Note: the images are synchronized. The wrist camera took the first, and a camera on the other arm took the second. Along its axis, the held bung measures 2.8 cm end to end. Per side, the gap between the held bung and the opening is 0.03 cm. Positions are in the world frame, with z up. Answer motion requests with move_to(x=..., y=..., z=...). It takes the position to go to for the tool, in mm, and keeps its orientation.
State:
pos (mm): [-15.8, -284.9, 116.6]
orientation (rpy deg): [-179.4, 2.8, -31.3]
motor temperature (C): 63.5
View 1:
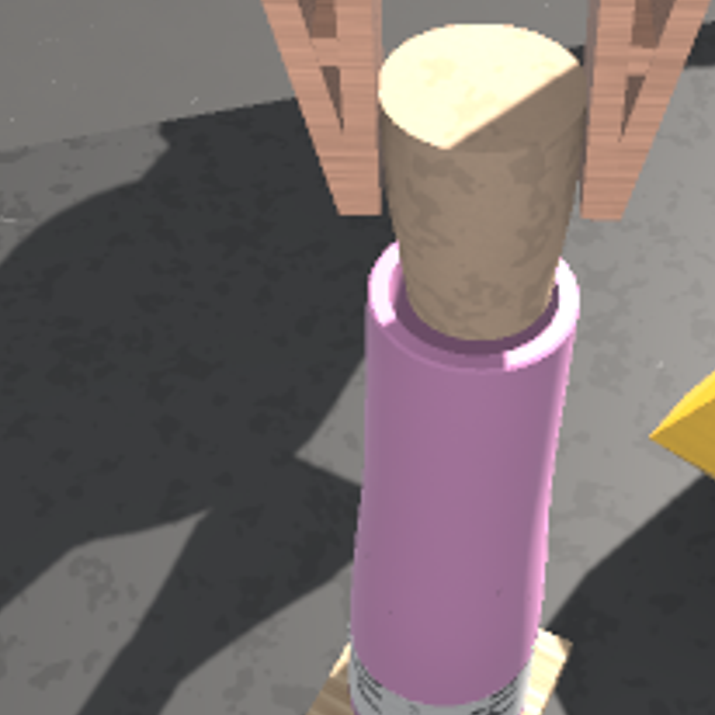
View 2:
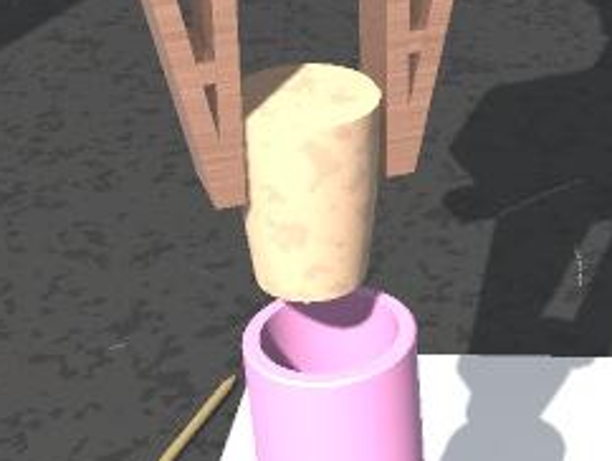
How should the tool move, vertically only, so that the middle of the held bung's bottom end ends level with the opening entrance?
move_to(x=-15.8, y=-284.9, z=109.8)
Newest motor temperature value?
63.5 C
